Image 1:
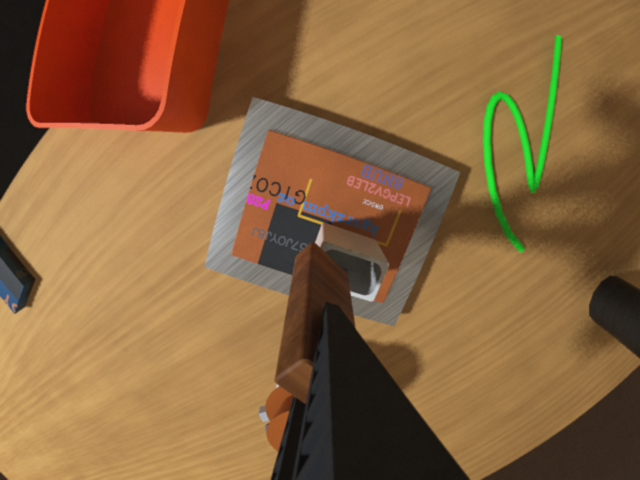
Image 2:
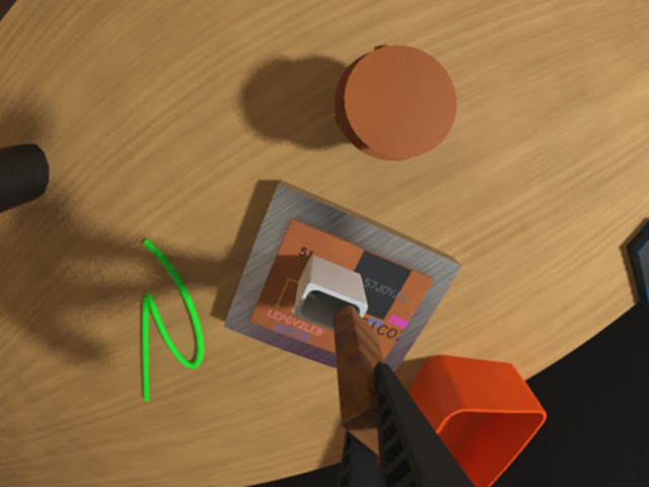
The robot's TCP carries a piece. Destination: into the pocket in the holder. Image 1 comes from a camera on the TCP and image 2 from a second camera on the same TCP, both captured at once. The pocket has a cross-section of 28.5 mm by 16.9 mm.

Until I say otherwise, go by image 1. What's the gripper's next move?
Swing the piece's back end 5 degrees to the near side, pivoting on its leading end. Twist it 27 degrees counterclockwise, as seen from its back end. Move the piece 11.8 mm right and 6.6 mm to the far side. Then slide it straight in.

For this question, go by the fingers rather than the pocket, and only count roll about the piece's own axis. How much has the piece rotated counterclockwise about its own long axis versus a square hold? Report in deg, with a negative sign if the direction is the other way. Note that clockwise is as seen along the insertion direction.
-27
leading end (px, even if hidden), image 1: (322, 266)
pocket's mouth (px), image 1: (349, 273)
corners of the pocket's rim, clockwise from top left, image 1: (326, 246), (384, 266), (371, 297), (313, 280)
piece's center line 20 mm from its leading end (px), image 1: (322, 288)
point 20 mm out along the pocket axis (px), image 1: (353, 291)
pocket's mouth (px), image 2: (330, 311)
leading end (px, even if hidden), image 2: (354, 326)
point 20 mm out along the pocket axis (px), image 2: (331, 333)
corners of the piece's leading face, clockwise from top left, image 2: (332, 317), (349, 305), (375, 335), (359, 346)
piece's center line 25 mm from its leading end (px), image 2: (360, 352)
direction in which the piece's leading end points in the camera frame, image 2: [-0.01, -0.24, 0.97]
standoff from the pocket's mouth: 4.8 mm
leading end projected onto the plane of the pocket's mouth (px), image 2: (353, 321)
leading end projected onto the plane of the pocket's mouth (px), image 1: (322, 262)
